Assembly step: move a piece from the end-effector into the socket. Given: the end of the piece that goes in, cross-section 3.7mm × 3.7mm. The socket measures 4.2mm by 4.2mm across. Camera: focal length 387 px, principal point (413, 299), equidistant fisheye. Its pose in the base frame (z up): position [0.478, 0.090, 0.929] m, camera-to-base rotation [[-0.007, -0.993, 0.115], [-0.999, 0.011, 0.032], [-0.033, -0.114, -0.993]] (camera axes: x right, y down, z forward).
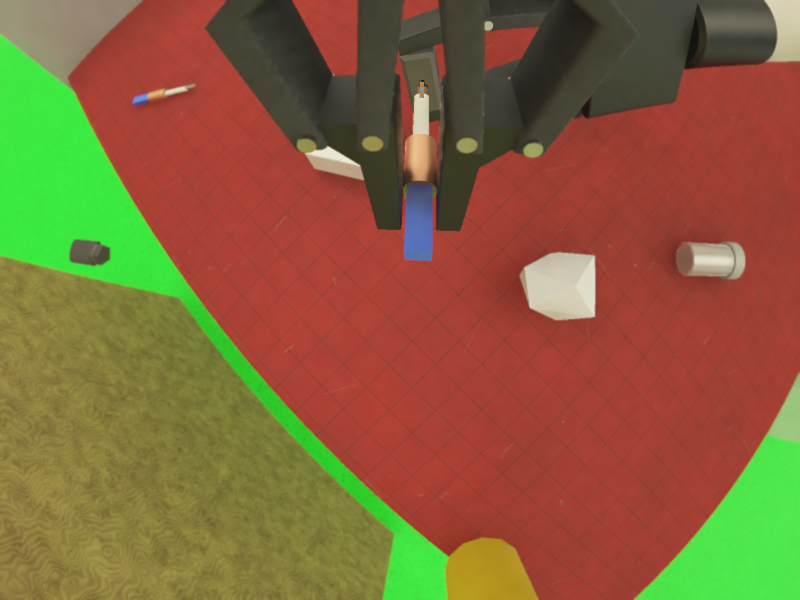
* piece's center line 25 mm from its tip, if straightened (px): (422, 120)
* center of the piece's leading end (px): (422, 85)
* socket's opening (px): (422, 84)
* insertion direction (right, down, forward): [0.00, -0.90, 0.44]
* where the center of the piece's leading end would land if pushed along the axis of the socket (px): (421, 72)
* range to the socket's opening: 17.9 cm
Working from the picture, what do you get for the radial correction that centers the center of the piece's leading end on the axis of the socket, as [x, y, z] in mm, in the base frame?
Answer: [-2.0, -0.2, -5.7]
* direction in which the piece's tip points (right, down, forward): [0.03, -0.91, 0.41]
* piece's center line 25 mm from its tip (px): (421, 122)
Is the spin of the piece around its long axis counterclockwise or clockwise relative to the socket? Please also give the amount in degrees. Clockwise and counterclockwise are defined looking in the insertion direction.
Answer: Hard to tell from this view: somewhere between 38 degrees clockwise and 3 degrees clockwise. I'd look again from closer, or from another side.
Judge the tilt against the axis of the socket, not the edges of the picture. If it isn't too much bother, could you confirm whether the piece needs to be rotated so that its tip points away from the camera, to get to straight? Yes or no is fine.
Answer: Yes
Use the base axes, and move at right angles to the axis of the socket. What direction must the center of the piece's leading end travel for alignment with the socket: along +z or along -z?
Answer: -z
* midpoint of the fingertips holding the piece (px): (419, 203)
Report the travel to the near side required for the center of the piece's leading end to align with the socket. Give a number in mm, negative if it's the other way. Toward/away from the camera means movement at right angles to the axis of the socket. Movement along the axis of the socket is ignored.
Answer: -6.0
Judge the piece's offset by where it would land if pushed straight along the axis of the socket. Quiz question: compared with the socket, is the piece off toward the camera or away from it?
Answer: Toward it
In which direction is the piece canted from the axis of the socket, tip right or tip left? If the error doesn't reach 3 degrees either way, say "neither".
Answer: neither
